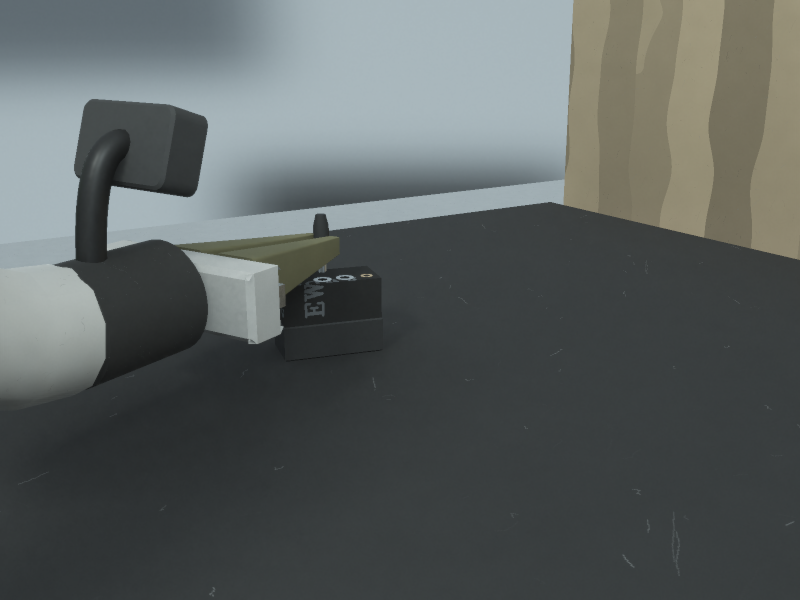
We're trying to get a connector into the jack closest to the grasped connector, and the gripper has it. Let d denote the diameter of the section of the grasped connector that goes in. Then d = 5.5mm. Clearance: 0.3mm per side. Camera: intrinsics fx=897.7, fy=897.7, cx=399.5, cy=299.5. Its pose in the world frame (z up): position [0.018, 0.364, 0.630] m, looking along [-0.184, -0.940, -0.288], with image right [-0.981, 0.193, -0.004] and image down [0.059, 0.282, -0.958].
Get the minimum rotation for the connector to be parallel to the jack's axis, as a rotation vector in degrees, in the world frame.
[0, 0, 0]

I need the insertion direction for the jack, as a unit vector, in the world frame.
[0.00, 0.00, -1.00]

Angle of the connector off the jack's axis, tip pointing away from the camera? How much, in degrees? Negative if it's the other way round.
0

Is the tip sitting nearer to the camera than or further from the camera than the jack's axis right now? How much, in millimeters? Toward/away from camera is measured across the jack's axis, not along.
Can't tell exactly from this view: probably between 5.0 mm nearer and 5.0 mm further. A closer look or another angle would help.

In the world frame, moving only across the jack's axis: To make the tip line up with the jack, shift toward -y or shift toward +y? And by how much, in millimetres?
Unclear from this view: probably between 8.0 mm -y and 2.0 mm +y. I'd look again from closer, or from another side.

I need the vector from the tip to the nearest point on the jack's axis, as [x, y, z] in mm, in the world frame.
[-0.1, -0.2, 0.0]

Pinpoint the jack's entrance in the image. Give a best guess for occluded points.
(322, 279)

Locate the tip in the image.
(322, 272)

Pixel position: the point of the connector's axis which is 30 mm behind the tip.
(320, 225)

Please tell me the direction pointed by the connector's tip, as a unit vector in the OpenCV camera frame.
[0.00, 0.96, 0.29]

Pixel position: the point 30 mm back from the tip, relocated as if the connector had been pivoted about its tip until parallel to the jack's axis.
(320, 225)

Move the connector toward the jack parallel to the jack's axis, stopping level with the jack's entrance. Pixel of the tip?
(322, 279)
